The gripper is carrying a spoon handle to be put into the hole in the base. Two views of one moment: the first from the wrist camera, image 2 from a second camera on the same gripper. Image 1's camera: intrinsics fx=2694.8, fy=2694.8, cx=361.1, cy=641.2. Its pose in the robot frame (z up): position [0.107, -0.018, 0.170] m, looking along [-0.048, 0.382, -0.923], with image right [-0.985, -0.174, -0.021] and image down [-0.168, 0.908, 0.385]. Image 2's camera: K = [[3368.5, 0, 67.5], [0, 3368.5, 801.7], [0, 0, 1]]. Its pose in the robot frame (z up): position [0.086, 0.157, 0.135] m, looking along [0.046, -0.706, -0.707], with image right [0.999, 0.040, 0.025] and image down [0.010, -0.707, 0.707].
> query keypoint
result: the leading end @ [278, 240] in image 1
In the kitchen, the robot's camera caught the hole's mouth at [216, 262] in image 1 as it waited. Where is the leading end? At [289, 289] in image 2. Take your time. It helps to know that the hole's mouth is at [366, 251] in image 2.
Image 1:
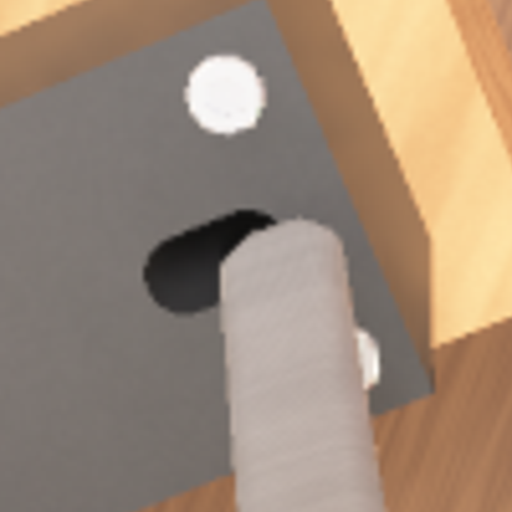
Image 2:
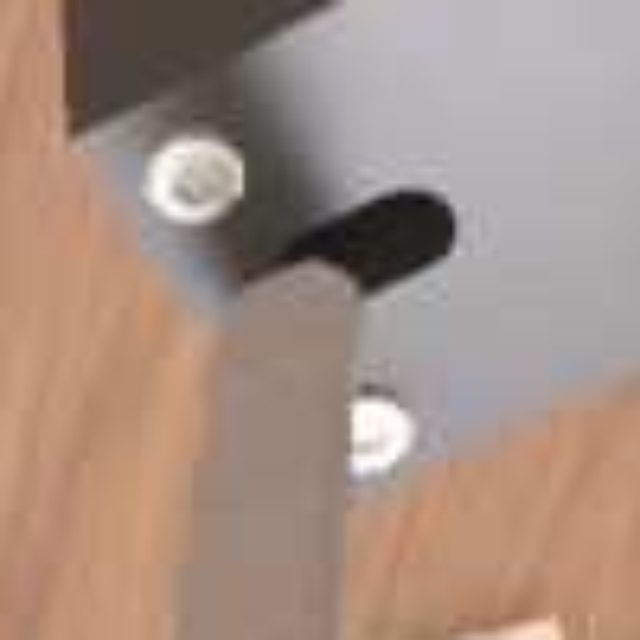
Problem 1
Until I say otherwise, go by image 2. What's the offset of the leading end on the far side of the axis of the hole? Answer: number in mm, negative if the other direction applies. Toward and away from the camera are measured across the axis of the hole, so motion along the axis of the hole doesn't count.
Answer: 1.7
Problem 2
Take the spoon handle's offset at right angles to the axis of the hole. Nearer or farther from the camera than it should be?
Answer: farther
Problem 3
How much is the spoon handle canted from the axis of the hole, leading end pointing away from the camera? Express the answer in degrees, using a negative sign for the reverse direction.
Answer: 11
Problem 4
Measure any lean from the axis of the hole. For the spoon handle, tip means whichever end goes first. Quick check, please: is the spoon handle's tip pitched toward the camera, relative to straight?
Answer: No
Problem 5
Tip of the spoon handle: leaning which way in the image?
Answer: Right
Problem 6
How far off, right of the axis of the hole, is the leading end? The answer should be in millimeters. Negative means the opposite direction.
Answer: -5.0
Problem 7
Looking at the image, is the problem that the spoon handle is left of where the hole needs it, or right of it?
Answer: It's left of it.
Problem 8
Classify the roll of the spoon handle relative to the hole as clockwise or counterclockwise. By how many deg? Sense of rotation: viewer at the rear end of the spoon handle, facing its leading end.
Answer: Clockwise, 3 deg
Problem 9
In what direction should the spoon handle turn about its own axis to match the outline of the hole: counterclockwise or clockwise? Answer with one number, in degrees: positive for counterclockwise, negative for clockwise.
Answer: 3
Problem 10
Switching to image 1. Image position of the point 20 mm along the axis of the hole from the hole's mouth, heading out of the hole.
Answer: [196, 334]
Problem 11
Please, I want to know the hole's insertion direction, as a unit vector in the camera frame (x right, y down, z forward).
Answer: [0.02, -0.38, 0.92]
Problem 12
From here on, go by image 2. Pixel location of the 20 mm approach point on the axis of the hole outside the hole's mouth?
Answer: [397, 459]
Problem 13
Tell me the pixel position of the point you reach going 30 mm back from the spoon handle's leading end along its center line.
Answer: [264, 533]
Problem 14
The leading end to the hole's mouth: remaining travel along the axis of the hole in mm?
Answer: 0.4 mm
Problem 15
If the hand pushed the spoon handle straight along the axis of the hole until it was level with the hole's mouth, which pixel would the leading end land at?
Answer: [288, 285]
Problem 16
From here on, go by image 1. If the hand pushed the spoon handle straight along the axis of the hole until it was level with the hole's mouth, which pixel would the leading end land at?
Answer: [279, 239]
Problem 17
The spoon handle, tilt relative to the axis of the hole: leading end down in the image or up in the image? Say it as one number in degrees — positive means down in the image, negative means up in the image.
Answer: -11
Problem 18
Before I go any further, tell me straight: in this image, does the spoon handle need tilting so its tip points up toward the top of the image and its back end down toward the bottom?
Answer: No
